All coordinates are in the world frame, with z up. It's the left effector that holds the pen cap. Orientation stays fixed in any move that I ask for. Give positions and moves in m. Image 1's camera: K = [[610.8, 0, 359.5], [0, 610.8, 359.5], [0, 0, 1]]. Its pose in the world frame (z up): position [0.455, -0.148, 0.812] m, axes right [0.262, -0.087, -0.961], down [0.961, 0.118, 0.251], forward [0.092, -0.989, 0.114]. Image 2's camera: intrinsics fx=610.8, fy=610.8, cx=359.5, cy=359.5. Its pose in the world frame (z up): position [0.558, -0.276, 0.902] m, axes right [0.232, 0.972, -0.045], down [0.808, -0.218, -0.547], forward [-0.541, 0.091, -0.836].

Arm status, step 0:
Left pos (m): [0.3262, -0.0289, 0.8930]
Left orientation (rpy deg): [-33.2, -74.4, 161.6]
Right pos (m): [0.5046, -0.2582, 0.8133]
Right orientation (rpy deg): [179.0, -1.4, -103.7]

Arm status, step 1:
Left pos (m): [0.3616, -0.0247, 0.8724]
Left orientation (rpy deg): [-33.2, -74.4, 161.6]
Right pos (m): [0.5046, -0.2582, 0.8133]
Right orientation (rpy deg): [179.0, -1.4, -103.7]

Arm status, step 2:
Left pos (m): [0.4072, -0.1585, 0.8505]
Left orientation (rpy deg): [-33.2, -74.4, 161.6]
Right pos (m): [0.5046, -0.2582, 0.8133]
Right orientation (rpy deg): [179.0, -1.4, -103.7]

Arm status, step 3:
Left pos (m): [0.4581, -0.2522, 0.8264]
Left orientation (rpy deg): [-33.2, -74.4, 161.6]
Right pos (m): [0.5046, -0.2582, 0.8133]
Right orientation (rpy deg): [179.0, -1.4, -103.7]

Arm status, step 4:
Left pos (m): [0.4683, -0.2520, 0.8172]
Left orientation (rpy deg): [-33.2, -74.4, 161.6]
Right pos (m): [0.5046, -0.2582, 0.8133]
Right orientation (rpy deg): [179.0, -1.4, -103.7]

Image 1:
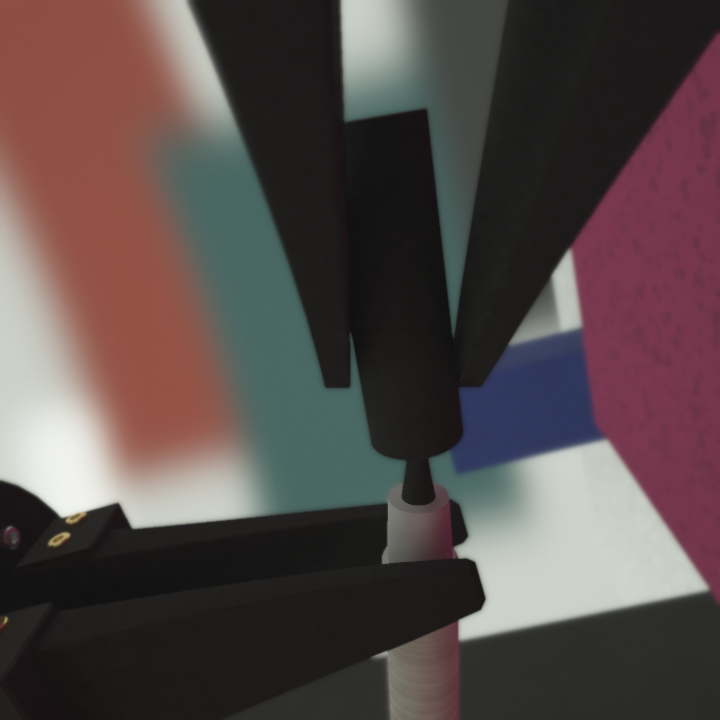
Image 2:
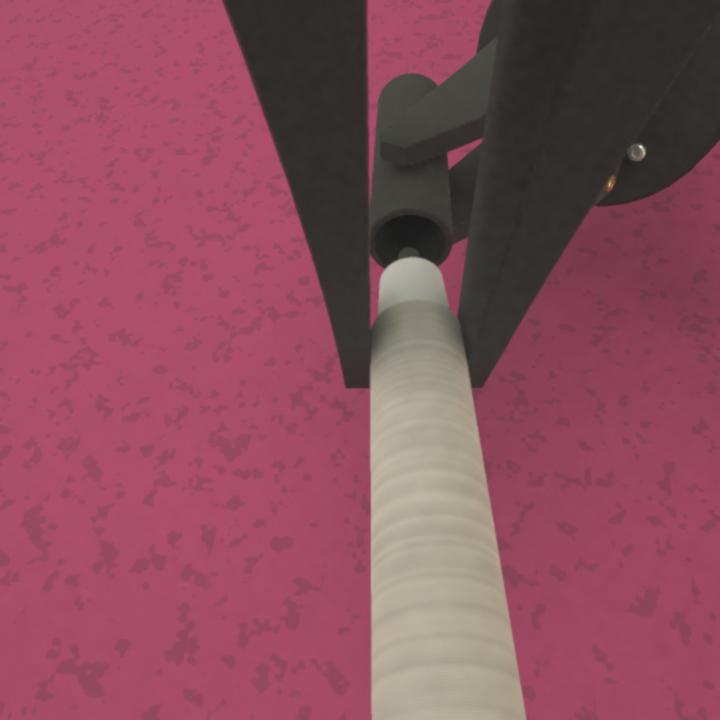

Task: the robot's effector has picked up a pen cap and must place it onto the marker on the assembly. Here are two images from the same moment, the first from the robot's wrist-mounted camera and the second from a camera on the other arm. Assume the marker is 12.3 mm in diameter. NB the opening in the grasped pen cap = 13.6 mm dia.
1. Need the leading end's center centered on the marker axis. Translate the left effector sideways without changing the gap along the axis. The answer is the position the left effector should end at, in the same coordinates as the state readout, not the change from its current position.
[0.4682, -0.2523, 0.8172]
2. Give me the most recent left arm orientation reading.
[-33.2, -74.4, 161.6]
